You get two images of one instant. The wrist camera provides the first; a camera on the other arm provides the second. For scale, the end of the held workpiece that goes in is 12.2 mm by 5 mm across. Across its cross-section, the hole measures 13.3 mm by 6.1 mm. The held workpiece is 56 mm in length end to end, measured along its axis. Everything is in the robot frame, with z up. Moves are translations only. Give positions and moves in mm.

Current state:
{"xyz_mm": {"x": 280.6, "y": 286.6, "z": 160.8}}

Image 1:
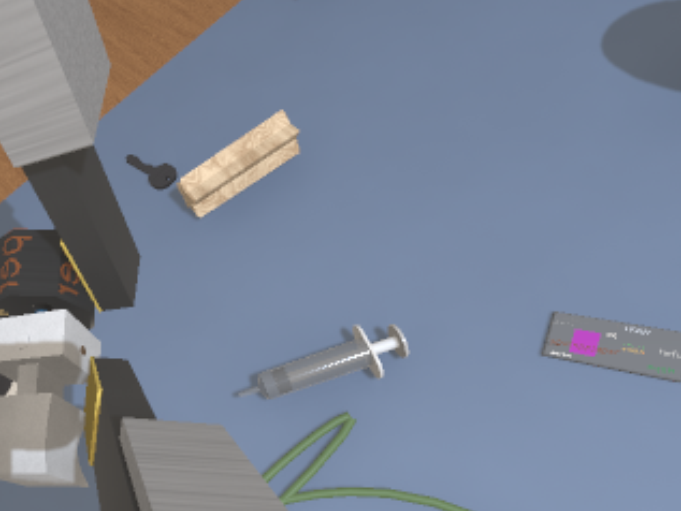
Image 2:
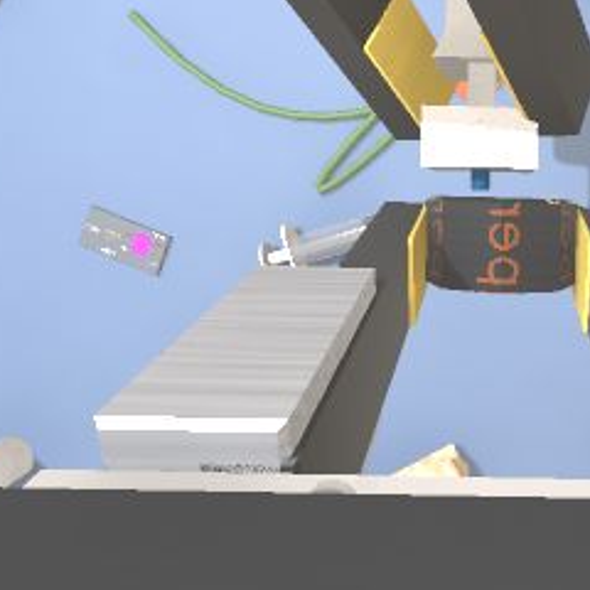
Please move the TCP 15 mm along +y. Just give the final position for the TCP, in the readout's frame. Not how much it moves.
{"x": 280.6, "y": 301.6, "z": 160.8}
